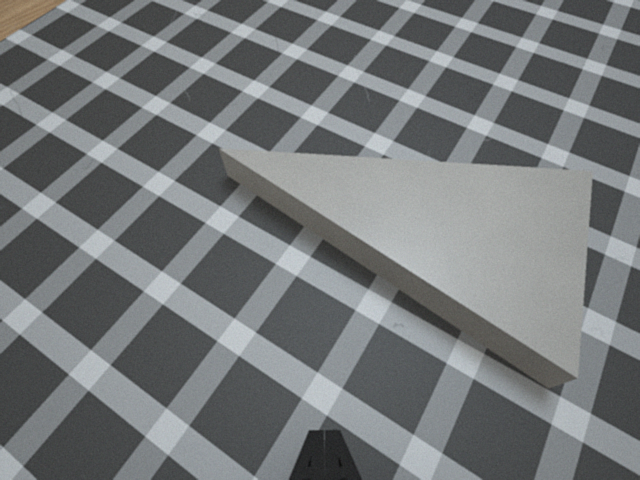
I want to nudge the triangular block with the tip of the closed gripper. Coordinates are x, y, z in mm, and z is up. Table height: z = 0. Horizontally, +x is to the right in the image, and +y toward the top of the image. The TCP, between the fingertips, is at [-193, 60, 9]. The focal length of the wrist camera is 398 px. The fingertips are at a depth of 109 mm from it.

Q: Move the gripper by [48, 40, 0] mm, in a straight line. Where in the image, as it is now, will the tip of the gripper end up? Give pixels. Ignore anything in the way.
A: [471, 299]

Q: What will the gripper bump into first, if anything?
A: The triangular block
